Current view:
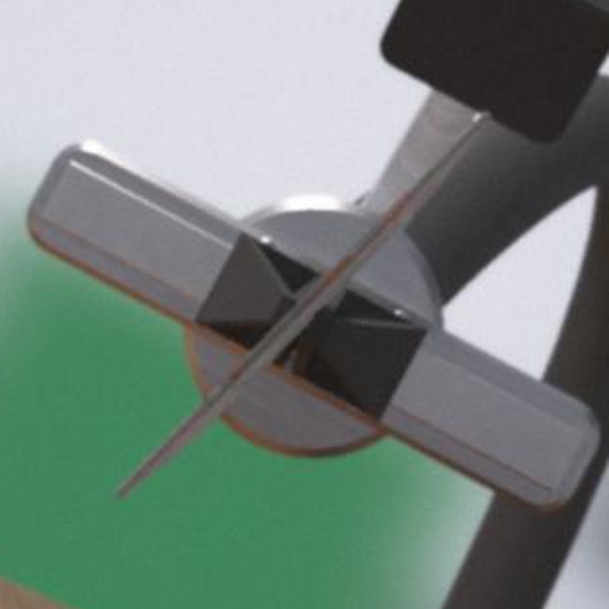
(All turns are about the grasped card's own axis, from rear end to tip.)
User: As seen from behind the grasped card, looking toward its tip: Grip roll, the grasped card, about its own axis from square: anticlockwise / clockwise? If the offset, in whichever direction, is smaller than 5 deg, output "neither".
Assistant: anticlockwise

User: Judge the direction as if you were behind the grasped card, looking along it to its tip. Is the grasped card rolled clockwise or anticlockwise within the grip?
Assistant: anticlockwise

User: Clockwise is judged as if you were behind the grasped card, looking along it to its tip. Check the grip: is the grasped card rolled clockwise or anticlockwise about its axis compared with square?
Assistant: anticlockwise
